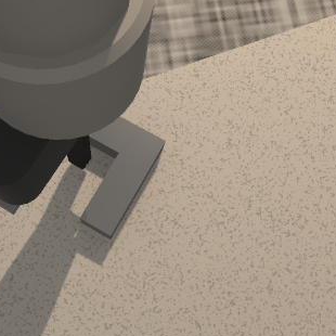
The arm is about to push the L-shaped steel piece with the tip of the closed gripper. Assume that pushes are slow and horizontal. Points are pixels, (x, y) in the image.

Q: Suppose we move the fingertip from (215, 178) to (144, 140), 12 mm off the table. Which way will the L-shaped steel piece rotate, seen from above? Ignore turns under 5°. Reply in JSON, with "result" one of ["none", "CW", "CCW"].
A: {"result": "CCW"}
